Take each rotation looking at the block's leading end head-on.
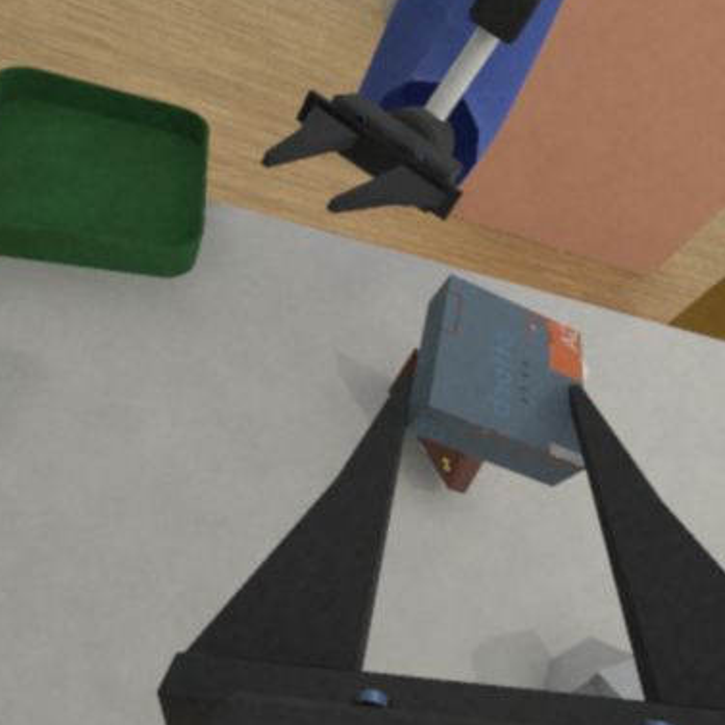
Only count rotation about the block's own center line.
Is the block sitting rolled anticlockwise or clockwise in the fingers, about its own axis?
anticlockwise
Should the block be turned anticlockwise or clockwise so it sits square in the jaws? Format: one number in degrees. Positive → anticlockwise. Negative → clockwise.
-27.1
